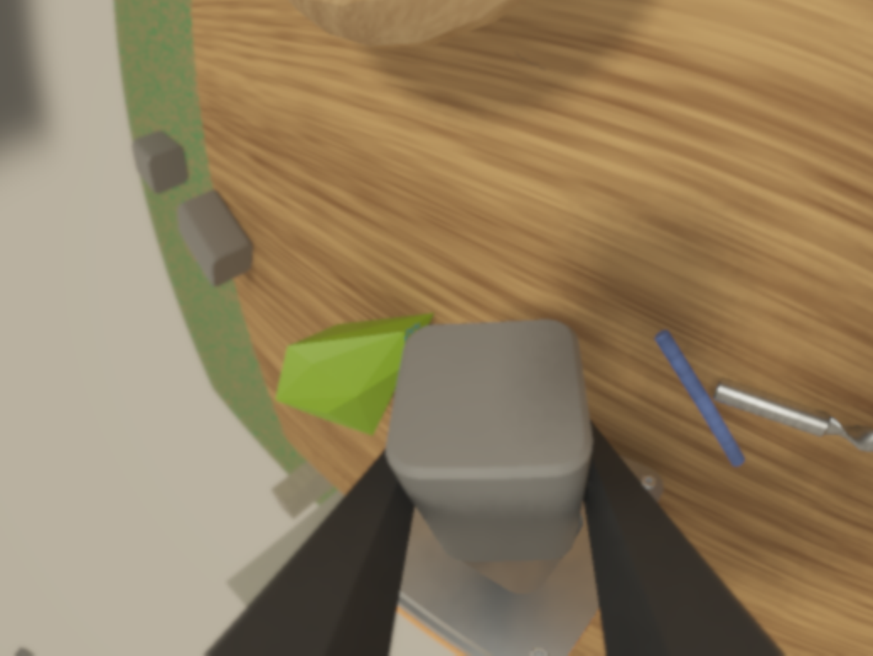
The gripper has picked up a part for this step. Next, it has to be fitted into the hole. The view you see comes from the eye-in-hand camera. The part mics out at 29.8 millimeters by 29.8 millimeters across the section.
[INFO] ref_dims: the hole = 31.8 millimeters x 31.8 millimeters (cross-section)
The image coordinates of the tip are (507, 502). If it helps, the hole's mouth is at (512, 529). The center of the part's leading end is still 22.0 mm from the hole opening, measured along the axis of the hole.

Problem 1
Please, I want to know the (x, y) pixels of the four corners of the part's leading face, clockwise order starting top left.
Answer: (452, 453), (563, 449), (570, 554), (445, 556)
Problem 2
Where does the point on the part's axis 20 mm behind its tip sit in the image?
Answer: (501, 466)
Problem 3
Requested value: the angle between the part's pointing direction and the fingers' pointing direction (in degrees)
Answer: 64
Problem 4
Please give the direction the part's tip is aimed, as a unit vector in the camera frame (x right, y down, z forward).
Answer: [0.07, 0.79, 0.61]
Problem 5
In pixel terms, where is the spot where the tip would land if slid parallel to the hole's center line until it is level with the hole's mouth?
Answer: (506, 541)
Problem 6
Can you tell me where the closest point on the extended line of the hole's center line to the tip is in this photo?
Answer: (514, 489)
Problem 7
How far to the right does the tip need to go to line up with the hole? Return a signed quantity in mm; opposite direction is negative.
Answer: +1.5
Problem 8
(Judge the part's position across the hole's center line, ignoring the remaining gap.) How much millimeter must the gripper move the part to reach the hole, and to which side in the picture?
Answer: 1.5 mm to the right
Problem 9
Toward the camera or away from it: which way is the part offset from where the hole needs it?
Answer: Toward
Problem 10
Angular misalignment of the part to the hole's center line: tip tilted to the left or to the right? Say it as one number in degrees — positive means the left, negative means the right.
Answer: -4
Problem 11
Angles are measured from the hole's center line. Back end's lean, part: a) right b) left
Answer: b
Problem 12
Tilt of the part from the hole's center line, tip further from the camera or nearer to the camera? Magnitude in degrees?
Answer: 9° further
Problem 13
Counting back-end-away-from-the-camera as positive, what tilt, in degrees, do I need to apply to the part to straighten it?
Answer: 9 degrees
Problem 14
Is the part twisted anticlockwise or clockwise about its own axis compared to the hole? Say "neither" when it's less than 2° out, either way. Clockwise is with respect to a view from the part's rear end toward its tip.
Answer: Anticlockwise
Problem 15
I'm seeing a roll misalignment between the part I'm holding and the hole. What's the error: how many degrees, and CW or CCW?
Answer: 34° CCW
